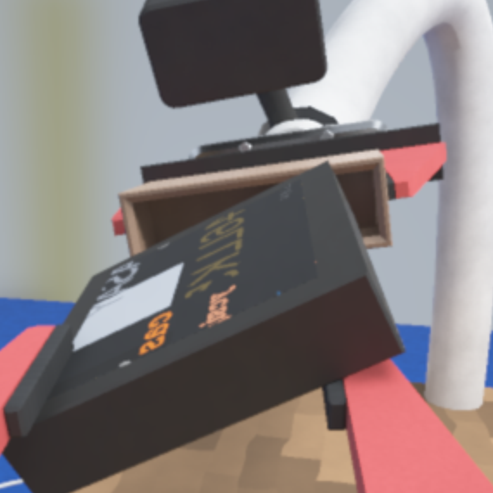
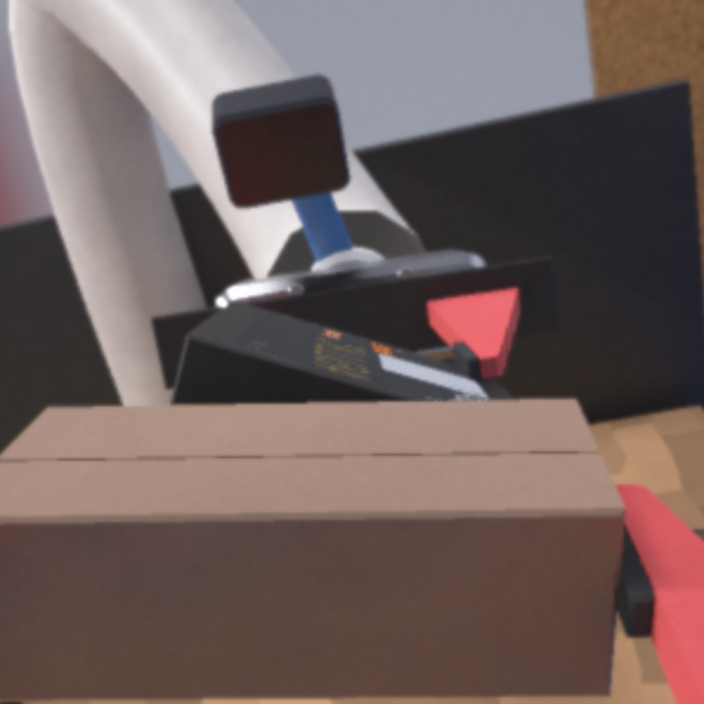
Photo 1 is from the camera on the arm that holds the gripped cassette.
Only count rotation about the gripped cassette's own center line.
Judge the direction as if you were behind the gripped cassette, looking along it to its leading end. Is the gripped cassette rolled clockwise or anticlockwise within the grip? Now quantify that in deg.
25° anticlockwise
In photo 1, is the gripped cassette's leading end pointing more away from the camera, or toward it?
away
